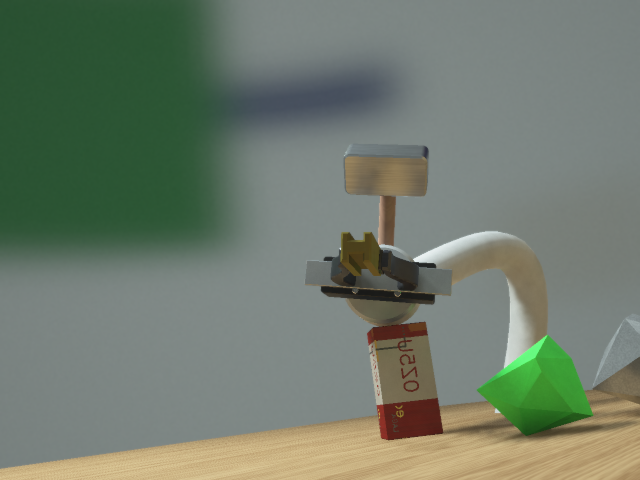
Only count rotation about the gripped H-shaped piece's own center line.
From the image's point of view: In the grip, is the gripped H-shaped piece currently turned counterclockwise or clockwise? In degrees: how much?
counterclockwise, 4°

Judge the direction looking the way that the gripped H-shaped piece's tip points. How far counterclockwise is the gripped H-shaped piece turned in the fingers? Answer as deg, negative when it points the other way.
-4
